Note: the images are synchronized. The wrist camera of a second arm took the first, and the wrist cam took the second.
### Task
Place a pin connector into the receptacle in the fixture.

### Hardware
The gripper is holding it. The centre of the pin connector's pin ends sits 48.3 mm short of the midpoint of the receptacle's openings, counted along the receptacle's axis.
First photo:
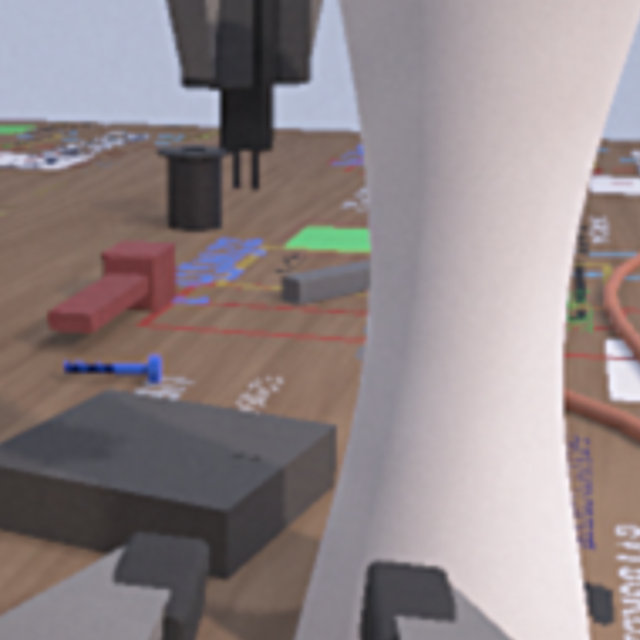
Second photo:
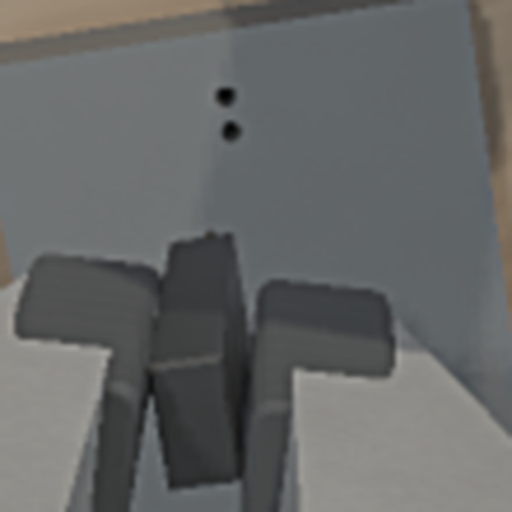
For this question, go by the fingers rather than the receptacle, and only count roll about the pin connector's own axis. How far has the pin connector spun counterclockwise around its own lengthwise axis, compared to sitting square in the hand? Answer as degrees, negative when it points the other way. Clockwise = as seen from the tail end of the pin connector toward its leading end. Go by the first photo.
15

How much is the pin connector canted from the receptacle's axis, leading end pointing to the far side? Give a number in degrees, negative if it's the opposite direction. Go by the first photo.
0
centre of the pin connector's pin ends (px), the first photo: [246, 189]
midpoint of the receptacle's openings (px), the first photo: [246, 456]
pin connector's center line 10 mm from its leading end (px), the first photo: [246, 128]
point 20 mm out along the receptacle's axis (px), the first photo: [246, 351]
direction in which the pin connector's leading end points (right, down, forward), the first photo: [-0.01, 0.92, 0.38]
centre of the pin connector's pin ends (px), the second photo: [214, 262]
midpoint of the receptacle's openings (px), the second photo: [228, 115]
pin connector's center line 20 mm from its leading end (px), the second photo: [203, 355]
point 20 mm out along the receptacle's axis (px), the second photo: [222, 166]
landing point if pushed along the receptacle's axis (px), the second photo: [231, 114]
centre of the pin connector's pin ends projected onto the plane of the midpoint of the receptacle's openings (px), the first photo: [245, 456]
